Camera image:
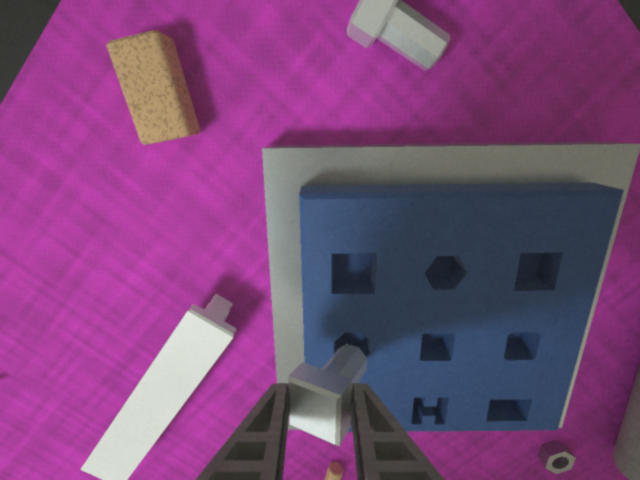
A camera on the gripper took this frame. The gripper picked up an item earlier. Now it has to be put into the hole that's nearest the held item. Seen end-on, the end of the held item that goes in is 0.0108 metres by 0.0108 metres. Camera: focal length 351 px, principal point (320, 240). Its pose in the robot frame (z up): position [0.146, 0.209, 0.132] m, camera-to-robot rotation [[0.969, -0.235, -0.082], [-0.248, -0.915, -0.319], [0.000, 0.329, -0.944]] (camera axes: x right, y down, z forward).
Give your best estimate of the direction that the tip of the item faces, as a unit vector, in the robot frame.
[0.44, -0.18, -0.88]

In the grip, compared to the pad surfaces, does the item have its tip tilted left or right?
Right

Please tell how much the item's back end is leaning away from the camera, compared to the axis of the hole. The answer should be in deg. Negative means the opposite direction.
-8

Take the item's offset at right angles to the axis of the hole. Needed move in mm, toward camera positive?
2 mm

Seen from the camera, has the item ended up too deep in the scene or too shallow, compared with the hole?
Too deep

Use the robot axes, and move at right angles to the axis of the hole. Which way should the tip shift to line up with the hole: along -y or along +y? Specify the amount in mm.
+y, 2 mm

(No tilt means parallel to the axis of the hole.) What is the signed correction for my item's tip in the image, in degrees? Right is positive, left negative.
-27°

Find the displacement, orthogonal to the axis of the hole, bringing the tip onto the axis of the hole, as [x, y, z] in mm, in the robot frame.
[0.4, 1.6, 0.0]

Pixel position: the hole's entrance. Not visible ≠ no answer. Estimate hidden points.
(352, 348)

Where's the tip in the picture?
(352, 358)

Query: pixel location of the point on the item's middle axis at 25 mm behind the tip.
(318, 403)

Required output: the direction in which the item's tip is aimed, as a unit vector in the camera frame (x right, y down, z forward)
[0.47, -0.23, 0.85]

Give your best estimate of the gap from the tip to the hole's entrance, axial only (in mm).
3 mm

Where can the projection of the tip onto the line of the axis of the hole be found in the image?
(353, 354)

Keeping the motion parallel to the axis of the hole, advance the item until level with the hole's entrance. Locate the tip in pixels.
(352, 352)

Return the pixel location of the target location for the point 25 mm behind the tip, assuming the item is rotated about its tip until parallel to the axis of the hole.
(360, 416)
